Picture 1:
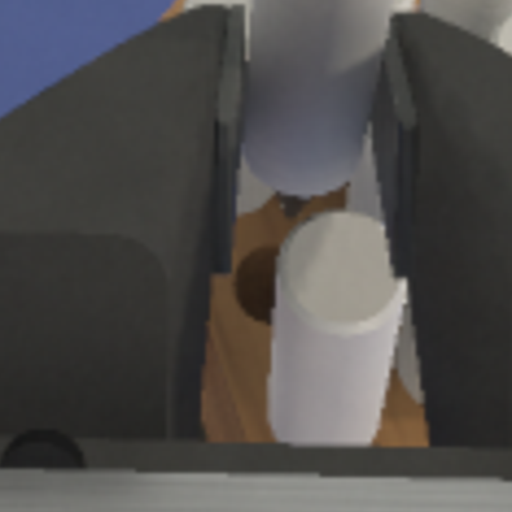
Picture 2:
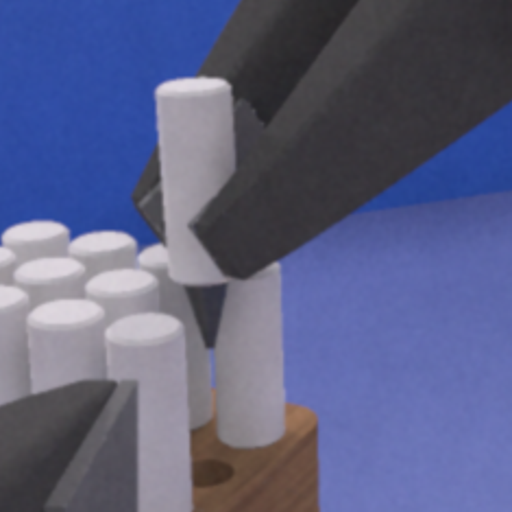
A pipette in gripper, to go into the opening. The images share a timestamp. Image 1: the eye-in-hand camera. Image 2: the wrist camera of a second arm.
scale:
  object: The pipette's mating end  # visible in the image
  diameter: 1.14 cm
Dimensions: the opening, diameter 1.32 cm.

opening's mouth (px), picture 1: [274, 283]
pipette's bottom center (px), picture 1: [291, 211]
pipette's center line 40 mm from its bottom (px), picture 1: [316, 39]
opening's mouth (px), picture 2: [205, 473]
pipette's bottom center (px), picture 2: [210, 347]
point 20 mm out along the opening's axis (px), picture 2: [202, 392]
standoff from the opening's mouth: 29 mm
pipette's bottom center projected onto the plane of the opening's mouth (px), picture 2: [215, 465]
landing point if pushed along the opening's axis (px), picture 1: [283, 307]
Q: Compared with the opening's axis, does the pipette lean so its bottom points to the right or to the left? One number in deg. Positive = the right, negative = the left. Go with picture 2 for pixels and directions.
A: 1
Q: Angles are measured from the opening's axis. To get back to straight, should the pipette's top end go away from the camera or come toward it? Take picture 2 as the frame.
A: Toward
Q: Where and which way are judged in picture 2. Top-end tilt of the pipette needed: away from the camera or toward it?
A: The top end needs tilting 2° toward the camera.
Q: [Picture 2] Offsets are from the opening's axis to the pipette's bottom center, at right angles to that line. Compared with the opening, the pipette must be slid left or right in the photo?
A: Left
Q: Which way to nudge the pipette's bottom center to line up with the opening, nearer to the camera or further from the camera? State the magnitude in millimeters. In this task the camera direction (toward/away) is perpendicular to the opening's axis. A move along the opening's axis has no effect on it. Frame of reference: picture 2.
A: nearer, 3 mm
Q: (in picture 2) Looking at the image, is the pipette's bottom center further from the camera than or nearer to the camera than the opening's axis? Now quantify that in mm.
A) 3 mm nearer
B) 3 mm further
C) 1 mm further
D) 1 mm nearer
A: B
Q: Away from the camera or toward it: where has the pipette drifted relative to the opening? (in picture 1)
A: Toward it
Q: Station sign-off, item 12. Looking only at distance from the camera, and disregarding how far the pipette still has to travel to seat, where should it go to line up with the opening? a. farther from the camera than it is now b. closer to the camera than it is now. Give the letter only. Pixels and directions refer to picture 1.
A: a
